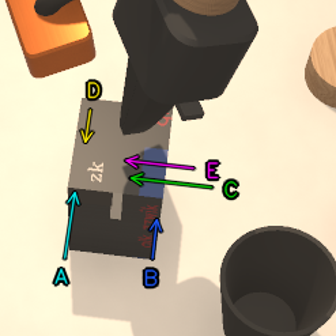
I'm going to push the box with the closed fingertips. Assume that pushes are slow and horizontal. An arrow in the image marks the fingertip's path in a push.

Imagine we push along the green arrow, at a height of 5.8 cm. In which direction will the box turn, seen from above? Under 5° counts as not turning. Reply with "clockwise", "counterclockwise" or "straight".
straight
